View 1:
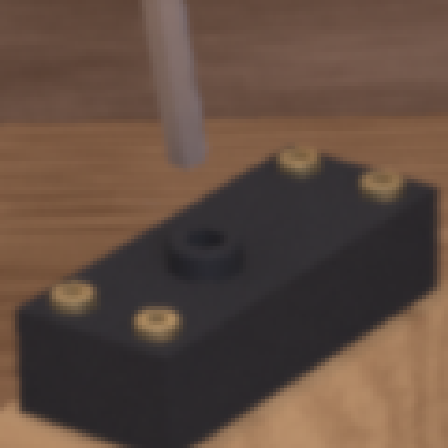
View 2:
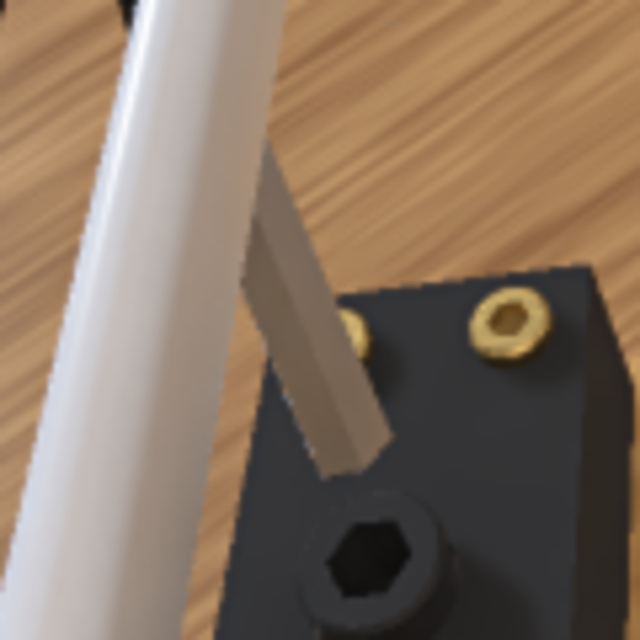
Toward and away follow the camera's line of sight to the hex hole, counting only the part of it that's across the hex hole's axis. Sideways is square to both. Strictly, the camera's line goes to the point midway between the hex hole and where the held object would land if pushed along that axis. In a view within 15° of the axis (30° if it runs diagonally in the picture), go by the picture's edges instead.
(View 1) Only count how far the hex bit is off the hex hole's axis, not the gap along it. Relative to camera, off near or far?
Far
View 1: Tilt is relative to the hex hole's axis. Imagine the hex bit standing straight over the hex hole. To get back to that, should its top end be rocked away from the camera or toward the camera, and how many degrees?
Away from the camera, 20 degrees.
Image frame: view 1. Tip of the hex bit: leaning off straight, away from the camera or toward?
Away
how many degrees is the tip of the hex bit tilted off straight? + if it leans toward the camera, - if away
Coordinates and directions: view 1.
-20°
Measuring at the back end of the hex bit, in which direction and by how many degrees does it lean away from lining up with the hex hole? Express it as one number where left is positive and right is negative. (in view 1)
+5°
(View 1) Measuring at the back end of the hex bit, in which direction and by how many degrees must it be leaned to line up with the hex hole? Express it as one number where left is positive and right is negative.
-5°
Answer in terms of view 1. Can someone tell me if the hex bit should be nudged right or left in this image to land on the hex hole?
It should be nudged right.
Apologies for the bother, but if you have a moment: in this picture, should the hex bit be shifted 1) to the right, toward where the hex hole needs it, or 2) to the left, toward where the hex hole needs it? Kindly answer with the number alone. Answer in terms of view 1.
1
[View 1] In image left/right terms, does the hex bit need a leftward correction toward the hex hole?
No
